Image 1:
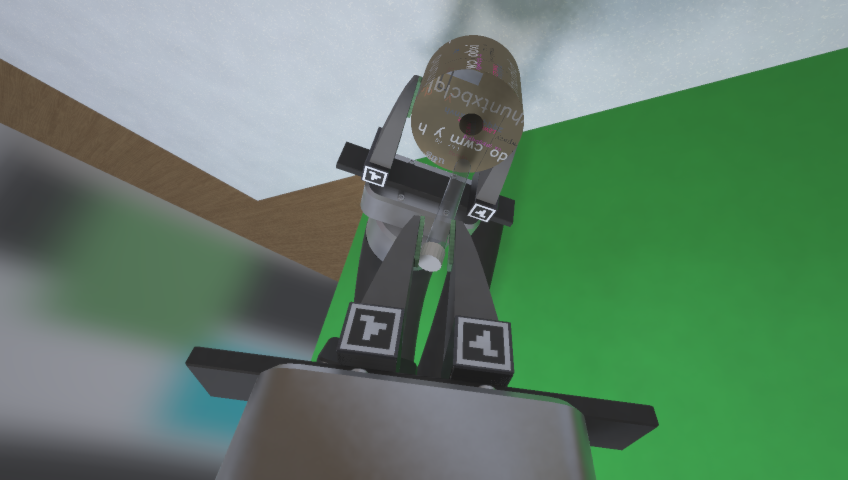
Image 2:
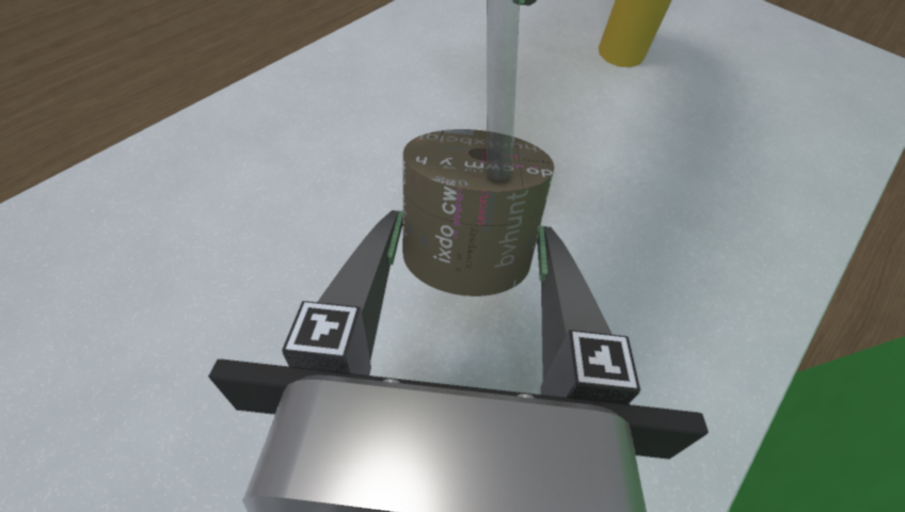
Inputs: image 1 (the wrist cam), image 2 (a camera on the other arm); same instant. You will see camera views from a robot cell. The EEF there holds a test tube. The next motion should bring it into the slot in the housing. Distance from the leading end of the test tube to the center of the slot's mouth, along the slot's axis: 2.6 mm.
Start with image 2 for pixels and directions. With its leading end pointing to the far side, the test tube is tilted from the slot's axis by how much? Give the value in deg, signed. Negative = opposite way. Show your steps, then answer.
If it were straight, the test tube would be seen about 66° from end-on
It's seen about 62° from end-on
Its back end leans 66 - 62 = 4° to the near side, so its leading end points to the far side
=> 4
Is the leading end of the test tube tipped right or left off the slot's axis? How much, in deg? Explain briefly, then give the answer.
Leading end at [499, 174]
30 mm back along its center line: [501, 79]
If it were straight, that would be at [514, 78]
The difference has a component of 12.7 px left
At about 3.51 px/mm, that's 12.7 / 3.51 = 3.6 mm
Its back end leans asin(3.6 / 30) = 7° that way, so its leading end points right
=> Right, 7 degrees
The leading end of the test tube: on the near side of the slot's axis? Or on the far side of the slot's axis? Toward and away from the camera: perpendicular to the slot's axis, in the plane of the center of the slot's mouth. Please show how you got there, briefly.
Image 2: leading end at [499, 174], slot at [484, 154]
Image 1: leading end at [463, 165], slot at [471, 124]
Let g be the gap along the axis, d the offset away from image 2's camera, and s the offset to the right in image 2
s ≈ 6.2 mm
In image 2 it looks -5.8 mm out along the axis: 0.93 g + 0.38 d - 0.01 s = -5.8
In image 1 it looks 21.0 mm out along the axis: 0.48 g - 0.82 d + 0.31 s = 21.0
Solving: g = 2.7 mm, d = -21.7 mm
=> Near side
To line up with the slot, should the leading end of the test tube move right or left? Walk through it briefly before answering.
Leading end at [499, 174], slot at [484, 154]
Gap along the axis ≈ 2.6 mm
Pushed straight in, it lands at [498, 181]
Its miss has a component of 17.4 px right
Scale that way ≈ 2.81 px/mm
Offset = 17.4 / 2.81 = 6.2 mm
=> Left
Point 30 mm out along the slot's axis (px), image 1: [467, 158]
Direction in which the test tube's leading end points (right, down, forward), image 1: [0.27, -0.70, 0.66]
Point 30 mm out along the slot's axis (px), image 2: [495, 69]
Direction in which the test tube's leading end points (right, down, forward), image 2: [0.05, 0.77, 0.63]
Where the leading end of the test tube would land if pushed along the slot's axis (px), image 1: [463, 162]
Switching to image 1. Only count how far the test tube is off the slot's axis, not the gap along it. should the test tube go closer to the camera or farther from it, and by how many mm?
closer to the camera, 22.5 mm
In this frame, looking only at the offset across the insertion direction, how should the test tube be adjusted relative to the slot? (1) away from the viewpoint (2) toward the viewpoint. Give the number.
2
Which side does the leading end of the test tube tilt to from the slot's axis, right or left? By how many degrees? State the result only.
Right, 8 degrees
